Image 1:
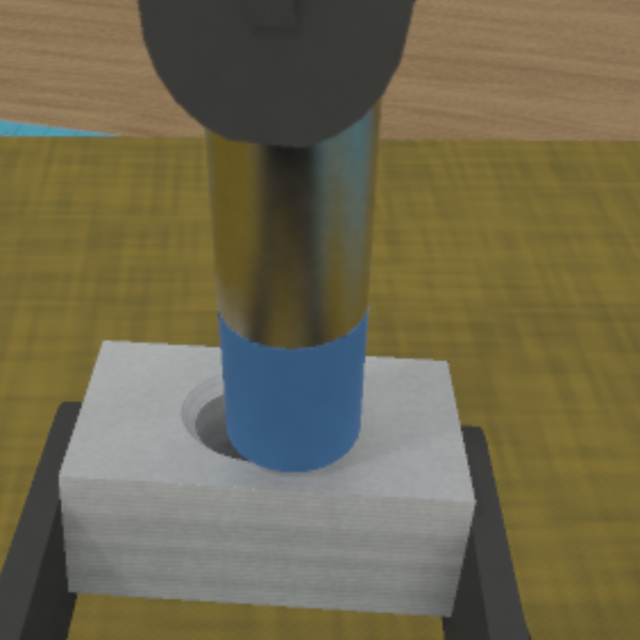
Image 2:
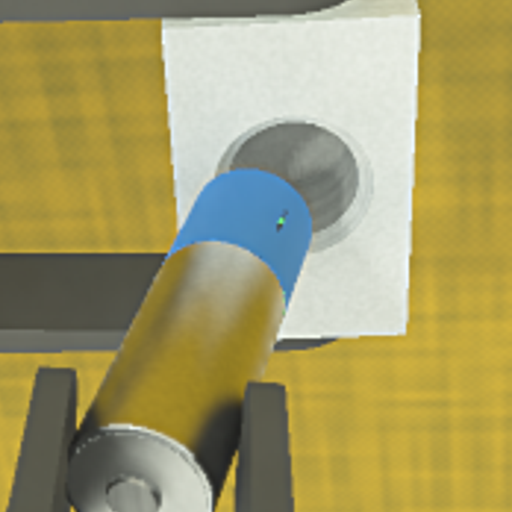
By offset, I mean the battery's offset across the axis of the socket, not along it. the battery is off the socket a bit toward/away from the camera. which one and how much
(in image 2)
away, 3.2 mm
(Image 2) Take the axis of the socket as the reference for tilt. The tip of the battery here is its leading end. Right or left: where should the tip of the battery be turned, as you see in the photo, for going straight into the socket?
left
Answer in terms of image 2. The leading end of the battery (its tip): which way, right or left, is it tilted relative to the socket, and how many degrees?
Right, 12°
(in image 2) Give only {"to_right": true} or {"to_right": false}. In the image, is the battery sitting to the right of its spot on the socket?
{"to_right": false}
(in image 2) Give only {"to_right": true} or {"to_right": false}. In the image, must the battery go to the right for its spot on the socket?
{"to_right": true}
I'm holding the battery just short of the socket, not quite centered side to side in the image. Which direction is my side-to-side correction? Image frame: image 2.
Rightward.
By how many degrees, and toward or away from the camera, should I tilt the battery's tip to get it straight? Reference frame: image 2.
4 degrees, toward the camera.
